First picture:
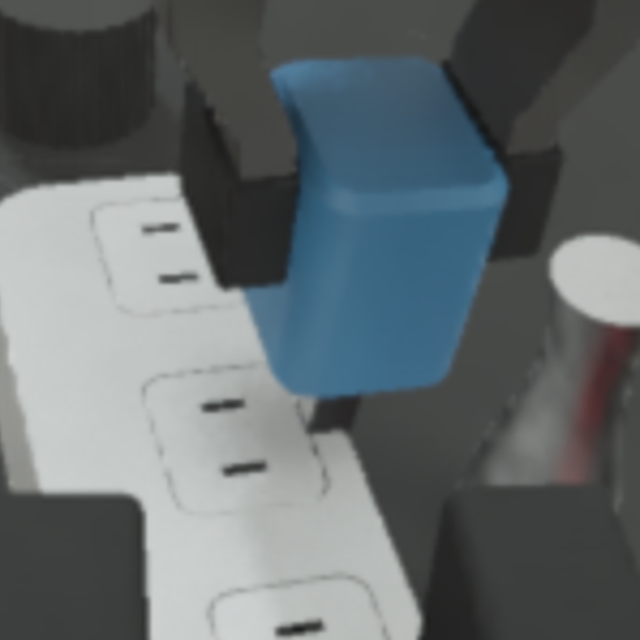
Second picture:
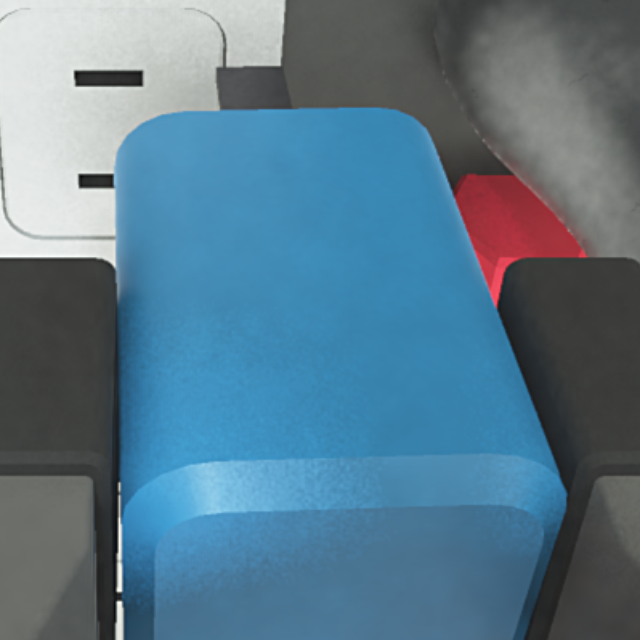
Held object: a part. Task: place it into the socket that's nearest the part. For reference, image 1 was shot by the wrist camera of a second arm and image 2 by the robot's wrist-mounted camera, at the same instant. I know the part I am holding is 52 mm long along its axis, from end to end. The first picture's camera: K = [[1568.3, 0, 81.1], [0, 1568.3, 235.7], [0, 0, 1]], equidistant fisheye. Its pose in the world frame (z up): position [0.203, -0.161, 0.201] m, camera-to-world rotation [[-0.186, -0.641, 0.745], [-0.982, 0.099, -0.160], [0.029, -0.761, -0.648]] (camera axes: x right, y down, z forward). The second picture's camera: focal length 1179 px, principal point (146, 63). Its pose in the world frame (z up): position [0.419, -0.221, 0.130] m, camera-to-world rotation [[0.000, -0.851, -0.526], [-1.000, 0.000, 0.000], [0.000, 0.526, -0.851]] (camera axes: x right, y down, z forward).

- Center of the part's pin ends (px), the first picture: (317, 398)
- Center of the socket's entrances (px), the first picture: (233, 436)
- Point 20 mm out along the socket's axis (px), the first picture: (247, 339)
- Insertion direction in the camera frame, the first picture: [-0.03, 0.76, 0.65]
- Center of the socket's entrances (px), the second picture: (109, 131)
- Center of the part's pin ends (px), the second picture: (245, 123)
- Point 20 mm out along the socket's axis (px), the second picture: (103, 263)
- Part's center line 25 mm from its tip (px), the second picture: (277, 311)
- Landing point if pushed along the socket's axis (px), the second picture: (243, 107)
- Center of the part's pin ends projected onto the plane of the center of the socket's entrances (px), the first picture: (314, 411)

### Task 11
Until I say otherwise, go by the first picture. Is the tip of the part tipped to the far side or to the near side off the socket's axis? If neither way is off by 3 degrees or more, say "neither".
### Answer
neither

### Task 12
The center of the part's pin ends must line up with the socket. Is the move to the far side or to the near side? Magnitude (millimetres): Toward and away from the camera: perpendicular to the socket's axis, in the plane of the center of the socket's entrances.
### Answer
Near side, 7.8 mm

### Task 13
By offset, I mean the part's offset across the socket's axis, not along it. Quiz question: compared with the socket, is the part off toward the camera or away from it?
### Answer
Away from it

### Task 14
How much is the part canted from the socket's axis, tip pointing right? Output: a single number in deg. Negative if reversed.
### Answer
-3

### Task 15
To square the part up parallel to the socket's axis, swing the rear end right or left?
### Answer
Left

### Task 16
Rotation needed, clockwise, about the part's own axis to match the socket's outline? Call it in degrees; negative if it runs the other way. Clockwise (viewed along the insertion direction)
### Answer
0

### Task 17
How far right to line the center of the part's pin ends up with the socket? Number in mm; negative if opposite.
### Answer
-11.3

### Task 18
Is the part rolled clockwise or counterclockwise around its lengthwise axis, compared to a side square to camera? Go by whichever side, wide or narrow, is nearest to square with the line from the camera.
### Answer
Counterclockwise
